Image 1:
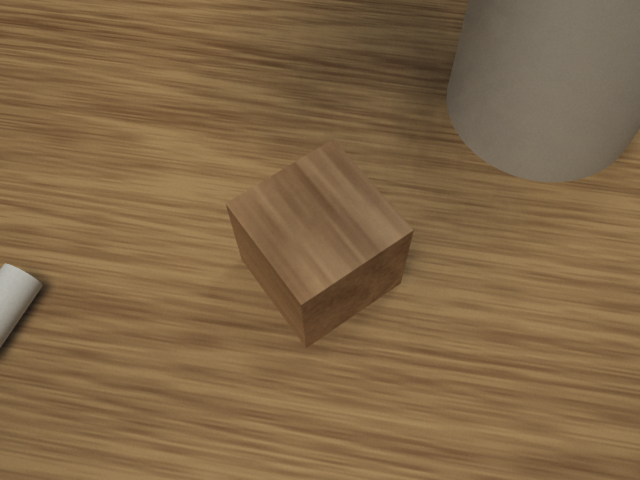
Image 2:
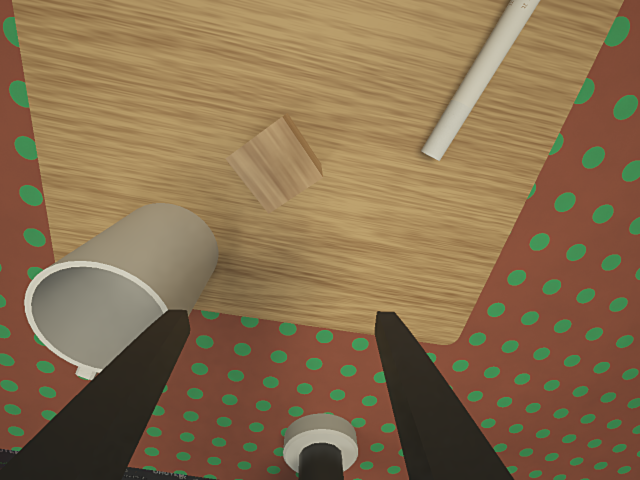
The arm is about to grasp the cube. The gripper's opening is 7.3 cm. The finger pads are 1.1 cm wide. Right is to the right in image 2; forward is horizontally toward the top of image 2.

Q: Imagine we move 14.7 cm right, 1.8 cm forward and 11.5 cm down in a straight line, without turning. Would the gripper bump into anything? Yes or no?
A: No
